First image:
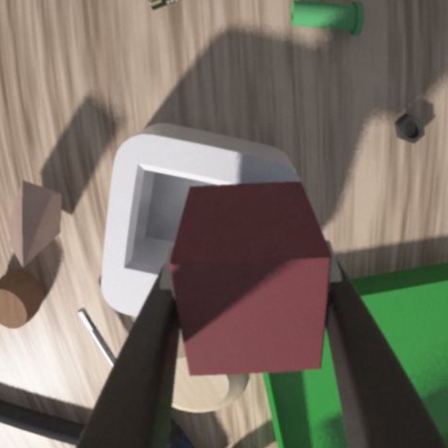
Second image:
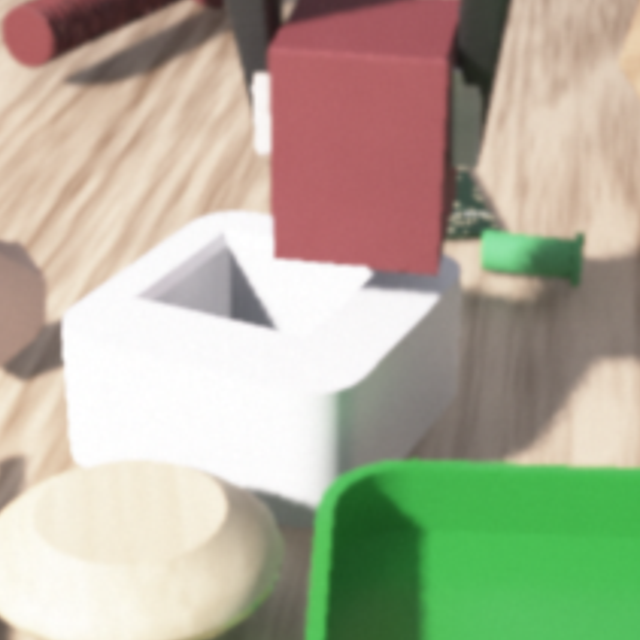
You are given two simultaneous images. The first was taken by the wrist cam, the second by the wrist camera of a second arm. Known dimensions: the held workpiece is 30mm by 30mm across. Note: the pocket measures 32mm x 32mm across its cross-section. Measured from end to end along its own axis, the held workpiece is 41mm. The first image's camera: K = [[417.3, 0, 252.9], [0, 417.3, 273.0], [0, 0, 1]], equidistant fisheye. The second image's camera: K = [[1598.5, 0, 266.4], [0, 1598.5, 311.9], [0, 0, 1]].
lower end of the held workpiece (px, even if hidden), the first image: (247, 232)
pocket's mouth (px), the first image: (184, 229)
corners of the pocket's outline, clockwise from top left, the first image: (143, 171), (246, 192), (223, 283), (130, 263)
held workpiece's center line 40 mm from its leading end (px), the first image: (253, 320)
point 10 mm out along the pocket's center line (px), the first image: (180, 242)
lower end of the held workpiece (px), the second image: (366, 229)
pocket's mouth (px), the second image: (261, 279)
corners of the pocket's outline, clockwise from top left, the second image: (146, 295), (229, 234), (373, 263), (298, 331)
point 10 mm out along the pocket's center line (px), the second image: (261, 231)
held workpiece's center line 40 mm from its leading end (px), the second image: (370, 26)
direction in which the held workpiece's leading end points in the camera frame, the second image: [0.01, 0.85, 0.52]
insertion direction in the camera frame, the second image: [0.01, 0.89, 0.45]
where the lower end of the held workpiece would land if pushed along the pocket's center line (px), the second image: (365, 282)
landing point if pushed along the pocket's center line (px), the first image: (247, 219)
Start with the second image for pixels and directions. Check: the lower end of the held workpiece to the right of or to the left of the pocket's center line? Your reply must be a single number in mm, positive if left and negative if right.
-19.7
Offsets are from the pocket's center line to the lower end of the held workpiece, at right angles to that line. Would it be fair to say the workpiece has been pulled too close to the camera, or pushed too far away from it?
pulled
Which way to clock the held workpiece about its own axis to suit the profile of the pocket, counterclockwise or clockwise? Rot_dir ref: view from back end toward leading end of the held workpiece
clockwise
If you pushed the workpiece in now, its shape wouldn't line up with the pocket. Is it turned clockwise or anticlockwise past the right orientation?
It's turned anticlockwise past it.
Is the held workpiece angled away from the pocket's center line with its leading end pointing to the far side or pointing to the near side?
far side
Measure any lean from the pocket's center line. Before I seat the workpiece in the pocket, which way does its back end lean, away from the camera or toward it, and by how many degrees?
Toward the camera, by 5 degrees.
